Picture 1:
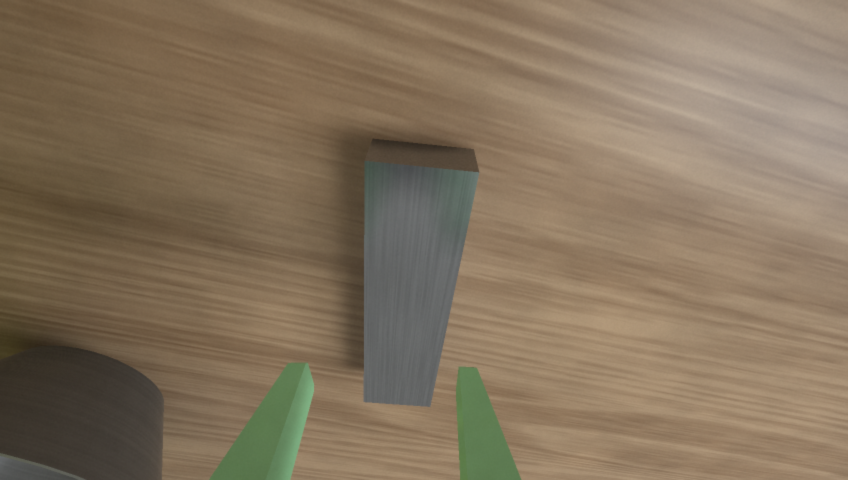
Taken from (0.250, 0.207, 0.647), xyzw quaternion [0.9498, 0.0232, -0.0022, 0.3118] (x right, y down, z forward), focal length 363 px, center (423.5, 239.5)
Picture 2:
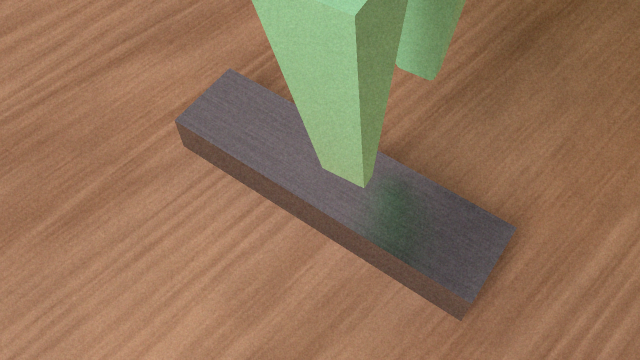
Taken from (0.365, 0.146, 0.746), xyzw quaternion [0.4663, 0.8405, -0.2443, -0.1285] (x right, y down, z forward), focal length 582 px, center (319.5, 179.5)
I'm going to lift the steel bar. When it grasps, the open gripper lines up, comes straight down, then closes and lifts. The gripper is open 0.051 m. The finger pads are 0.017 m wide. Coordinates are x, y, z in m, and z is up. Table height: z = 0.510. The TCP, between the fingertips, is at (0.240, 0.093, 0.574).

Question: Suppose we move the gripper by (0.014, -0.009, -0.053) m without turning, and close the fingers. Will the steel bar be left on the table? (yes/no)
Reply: yes

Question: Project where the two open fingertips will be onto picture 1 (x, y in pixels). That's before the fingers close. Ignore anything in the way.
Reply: (372, 288) and (478, 291)

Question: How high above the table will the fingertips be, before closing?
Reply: 0.011 m

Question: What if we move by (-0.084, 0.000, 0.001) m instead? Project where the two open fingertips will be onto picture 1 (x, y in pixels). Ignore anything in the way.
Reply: (65, 366) and (213, 369)

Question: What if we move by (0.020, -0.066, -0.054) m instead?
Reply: (387, 359) and (476, 362)

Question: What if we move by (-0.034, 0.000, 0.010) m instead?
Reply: (198, 396) and (354, 400)

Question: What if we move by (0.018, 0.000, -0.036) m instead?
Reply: (376, 301) and (495, 304)
